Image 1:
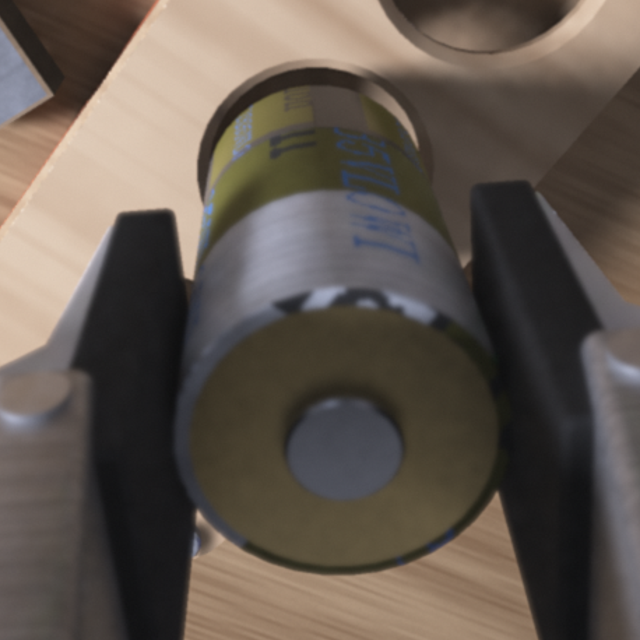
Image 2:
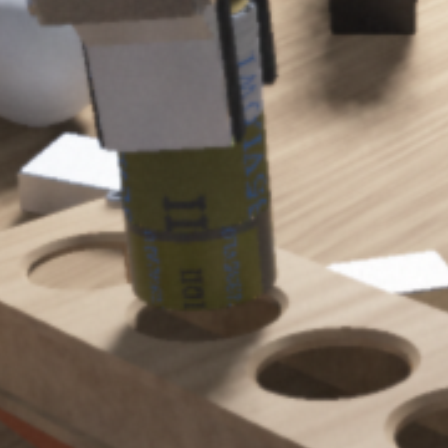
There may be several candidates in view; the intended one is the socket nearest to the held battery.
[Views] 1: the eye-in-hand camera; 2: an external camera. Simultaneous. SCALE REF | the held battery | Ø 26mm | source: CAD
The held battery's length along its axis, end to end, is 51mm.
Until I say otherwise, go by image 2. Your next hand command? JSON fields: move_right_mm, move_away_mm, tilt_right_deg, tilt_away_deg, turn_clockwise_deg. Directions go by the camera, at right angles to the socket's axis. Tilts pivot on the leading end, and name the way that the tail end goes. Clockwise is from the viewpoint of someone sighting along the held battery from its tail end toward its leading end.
{"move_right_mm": 0.0, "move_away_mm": -0.1, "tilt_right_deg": 0, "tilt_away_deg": 0, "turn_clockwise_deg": 0}
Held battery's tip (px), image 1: [315, 187]
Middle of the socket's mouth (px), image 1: [315, 172]
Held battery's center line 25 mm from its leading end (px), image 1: [326, 286]
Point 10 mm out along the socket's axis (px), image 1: [318, 205]
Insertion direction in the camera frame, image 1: [0.00, -0.35, 0.94]
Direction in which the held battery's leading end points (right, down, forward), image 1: [0.00, -0.35, 0.94]
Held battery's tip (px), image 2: [204, 282]
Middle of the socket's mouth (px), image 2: [207, 307]
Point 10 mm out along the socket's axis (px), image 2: [201, 255]
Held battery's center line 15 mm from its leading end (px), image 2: [196, 203]
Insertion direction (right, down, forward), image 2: [0.06, 0.89, 0.46]
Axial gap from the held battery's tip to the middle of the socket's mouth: 4.8 mm
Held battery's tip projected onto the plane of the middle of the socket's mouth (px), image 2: [207, 307]
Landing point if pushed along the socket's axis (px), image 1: [314, 173]
